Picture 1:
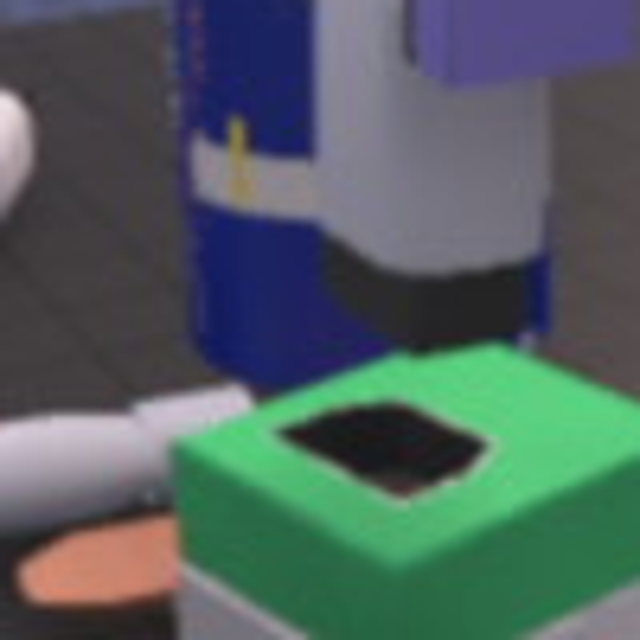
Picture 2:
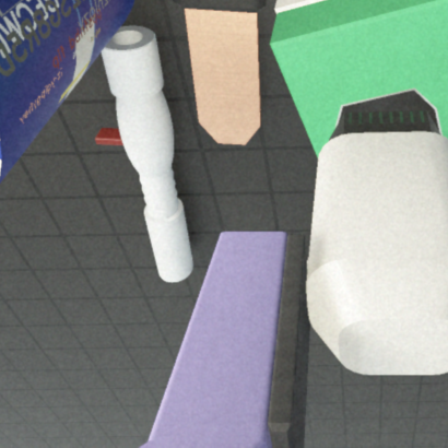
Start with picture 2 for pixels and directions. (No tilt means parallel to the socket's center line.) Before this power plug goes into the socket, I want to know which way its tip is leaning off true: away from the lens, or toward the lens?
Away from the lens
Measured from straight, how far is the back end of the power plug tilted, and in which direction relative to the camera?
3°, toward the camera
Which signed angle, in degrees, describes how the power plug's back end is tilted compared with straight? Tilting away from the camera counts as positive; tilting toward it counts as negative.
-3°
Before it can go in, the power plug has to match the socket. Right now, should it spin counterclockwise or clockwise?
counterclockwise
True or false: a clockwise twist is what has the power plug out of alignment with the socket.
True
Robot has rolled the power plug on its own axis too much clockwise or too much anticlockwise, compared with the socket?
clockwise
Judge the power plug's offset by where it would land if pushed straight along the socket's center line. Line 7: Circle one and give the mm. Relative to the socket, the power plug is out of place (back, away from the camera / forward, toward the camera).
Forward, toward the camera, 6 mm
